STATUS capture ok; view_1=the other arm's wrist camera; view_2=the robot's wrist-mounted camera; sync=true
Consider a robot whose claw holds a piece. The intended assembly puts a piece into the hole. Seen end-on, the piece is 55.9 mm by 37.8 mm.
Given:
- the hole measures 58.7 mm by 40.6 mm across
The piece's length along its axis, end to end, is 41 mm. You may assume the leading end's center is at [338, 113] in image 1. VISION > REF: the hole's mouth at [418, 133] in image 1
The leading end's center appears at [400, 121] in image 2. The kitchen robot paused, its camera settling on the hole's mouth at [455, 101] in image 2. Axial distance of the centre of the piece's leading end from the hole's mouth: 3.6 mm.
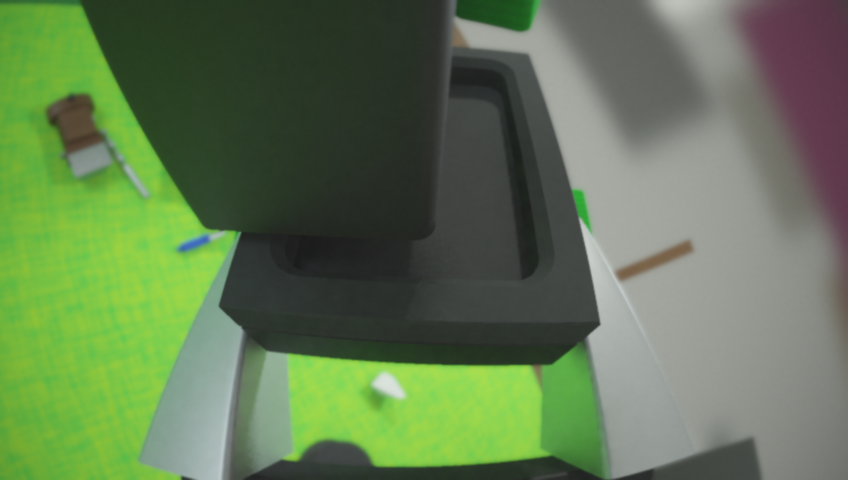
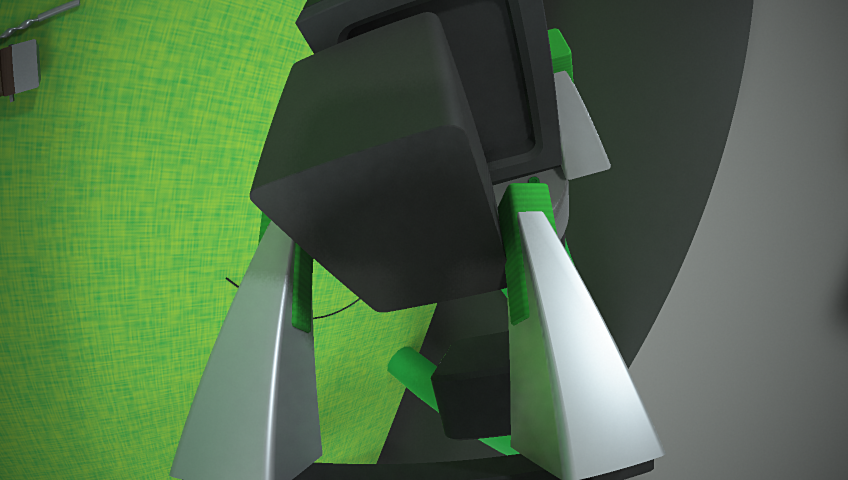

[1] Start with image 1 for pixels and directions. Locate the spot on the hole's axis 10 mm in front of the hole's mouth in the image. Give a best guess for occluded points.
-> [419, 91]
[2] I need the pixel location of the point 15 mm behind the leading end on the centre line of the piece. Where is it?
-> [328, 44]
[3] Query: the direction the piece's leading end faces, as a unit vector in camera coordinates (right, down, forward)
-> [-0.03, 0.57, 0.82]
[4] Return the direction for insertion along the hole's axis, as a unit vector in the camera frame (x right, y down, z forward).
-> [-0.03, 0.57, 0.82]
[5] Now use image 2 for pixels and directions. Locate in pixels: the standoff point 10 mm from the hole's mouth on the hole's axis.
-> [459, 123]
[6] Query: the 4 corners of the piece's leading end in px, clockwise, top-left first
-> [286, 66], [435, 8], [489, 169], [378, 199]
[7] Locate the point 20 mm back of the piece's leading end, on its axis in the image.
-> [402, 174]
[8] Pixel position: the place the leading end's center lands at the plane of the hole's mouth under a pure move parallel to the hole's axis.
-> [400, 113]
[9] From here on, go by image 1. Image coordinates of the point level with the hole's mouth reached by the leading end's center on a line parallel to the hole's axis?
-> [340, 127]
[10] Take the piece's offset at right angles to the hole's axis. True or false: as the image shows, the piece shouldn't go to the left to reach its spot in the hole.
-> True
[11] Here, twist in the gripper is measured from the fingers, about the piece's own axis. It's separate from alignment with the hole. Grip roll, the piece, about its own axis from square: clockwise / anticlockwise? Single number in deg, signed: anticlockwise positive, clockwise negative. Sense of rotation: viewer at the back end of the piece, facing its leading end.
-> 20
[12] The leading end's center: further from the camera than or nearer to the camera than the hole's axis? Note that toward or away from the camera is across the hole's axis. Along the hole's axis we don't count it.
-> further
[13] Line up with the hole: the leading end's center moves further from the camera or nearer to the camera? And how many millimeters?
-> 3.8 mm nearer
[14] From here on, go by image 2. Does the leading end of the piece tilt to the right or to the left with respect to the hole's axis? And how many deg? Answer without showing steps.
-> 0°
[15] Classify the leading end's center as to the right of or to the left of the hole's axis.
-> left
